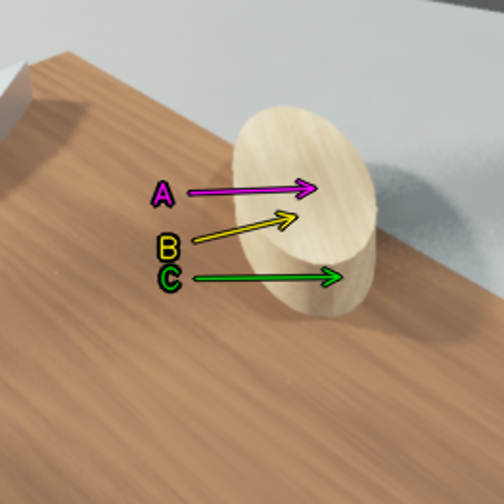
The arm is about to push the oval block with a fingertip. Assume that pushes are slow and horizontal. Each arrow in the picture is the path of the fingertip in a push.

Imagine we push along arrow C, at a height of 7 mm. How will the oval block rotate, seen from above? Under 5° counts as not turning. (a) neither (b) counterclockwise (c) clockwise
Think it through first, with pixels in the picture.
The push goes from [195, 278] to [339, 277].
In the picture, it goes mostly right.
The center of mass is at [302, 201]. Projected to the push's height, it's at [302, 213].
The push's line passes below the center of mass.
Pushing right, below the center of mass, turns it counterclockwise.
Answer: b
